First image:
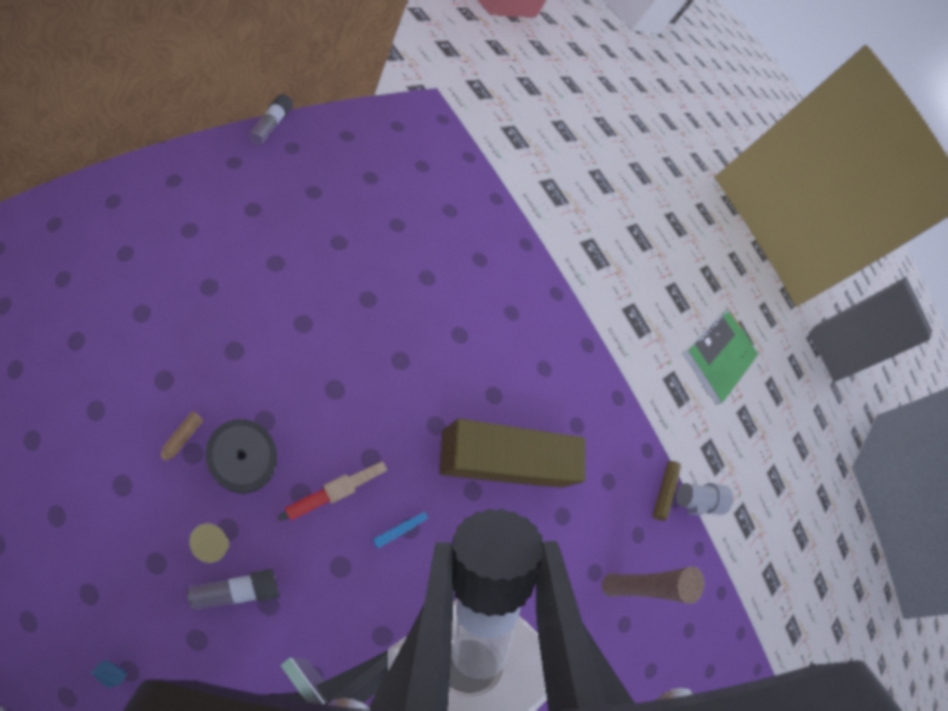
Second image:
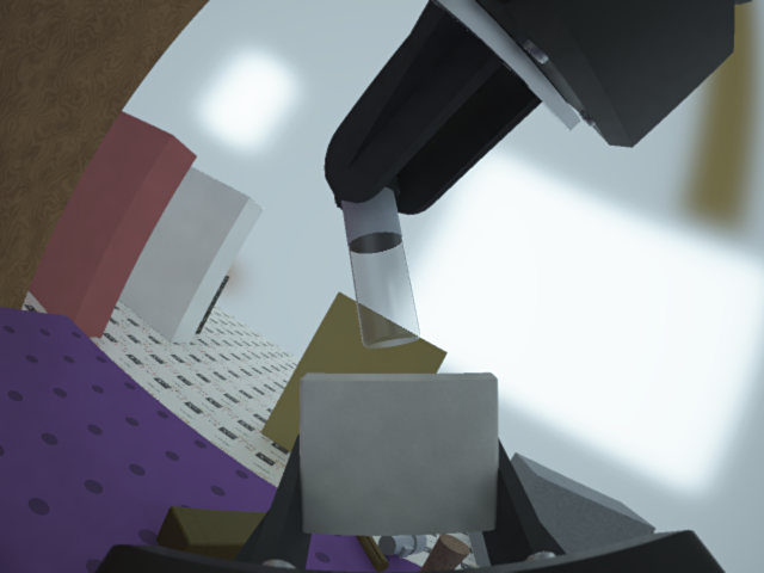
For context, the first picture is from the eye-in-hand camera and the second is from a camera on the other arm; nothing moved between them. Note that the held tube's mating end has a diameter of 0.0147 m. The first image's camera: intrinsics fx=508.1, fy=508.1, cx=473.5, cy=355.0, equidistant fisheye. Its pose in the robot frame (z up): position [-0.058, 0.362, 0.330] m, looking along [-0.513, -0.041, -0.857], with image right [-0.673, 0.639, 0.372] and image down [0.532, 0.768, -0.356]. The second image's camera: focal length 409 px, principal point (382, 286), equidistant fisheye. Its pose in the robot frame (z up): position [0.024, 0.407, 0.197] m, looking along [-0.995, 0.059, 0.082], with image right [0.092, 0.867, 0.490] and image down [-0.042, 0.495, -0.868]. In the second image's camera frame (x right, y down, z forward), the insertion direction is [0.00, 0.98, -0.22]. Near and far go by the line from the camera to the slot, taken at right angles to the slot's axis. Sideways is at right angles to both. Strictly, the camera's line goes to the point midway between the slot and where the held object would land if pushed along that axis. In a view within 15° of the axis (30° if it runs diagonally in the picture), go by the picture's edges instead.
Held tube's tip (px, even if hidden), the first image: (479, 657)
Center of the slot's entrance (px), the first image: (468, 664)
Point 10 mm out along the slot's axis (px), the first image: (473, 655)
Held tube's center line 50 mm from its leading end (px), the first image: (496, 556)
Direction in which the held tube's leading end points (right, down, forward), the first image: [-0.06, 0.86, 0.51]
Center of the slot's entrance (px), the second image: (388, 374)
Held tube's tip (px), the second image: (392, 343)
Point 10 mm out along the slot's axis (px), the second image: (387, 333)
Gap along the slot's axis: 8 mm
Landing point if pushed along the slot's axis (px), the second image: (392, 374)
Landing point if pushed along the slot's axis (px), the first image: (475, 664)
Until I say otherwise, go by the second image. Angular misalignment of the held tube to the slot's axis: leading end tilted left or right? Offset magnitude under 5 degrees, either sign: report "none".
Right
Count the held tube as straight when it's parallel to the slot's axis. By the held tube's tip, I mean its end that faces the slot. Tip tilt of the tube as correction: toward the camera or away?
As correction, the tip should be tilted 2.6° away from the camera.
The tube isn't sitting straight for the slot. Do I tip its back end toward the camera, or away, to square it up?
Toward
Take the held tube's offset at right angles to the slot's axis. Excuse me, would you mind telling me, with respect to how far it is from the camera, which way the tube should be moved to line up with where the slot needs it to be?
Nearer the camera
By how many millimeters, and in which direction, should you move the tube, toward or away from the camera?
1 mm toward the camera
